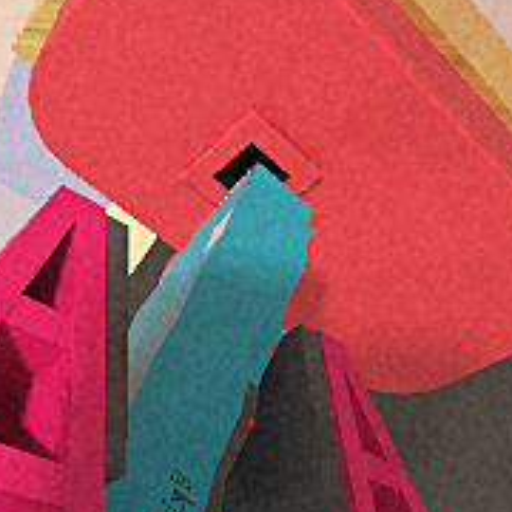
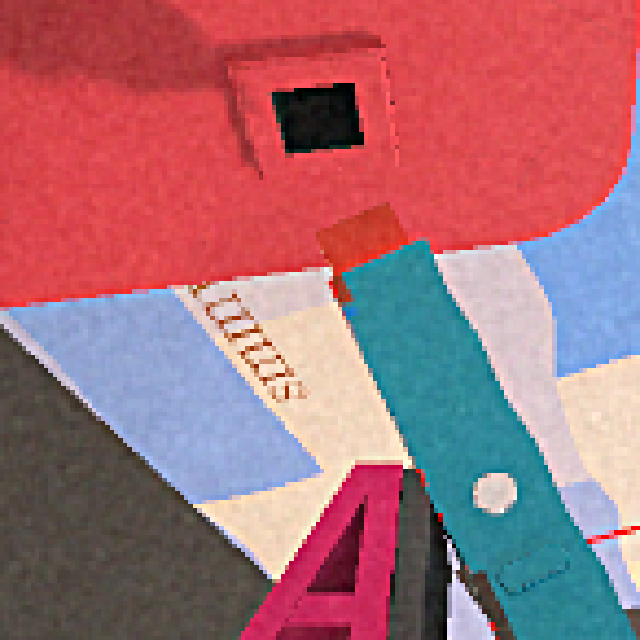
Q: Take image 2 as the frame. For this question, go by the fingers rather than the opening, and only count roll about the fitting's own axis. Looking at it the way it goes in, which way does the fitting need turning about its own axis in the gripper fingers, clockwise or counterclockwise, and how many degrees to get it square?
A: 7° clockwise

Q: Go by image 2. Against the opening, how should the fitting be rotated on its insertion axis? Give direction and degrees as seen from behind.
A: Clockwise 7°

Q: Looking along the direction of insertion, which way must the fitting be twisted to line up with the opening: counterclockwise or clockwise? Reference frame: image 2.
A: clockwise

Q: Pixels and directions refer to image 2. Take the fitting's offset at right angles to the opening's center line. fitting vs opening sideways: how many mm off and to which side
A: 2.4 mm, right

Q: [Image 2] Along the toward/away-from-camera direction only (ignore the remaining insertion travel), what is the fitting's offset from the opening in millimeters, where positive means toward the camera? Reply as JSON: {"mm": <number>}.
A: {"mm": -3.8}

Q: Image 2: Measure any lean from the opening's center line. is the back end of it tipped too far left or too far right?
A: right
